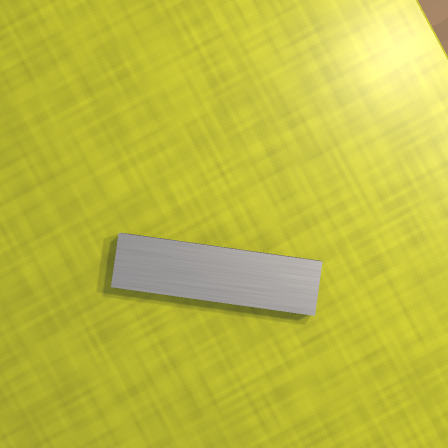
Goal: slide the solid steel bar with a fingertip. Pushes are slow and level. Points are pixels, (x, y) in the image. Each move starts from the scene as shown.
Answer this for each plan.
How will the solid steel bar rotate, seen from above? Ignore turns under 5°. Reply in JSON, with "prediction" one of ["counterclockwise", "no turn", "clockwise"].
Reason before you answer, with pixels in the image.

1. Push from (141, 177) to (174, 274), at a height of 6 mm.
Center of mass: (216, 273)
Looking along the push, its line passes 25 mm right of the center of mass.
Pushing on the right turns it counterclockwise.
Answer: {"prediction": "counterclockwise"}

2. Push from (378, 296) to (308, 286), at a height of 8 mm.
Center of mass: (216, 273)
The line of the push goes through the center of mass.
That leaves almost no lever to turn it.
Answer: {"prediction": "no turn"}

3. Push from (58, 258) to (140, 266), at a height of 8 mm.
Center of mass: (216, 273)
The line of the push goes through the center of mass.
That leaves almost no lever to turn it.
Answer: {"prediction": "no turn"}

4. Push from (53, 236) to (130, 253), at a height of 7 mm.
Center of mass: (216, 273)
The line of the push goes through the center of mass.
That leaves almost no lever to turn it.
Answer: {"prediction": "no turn"}
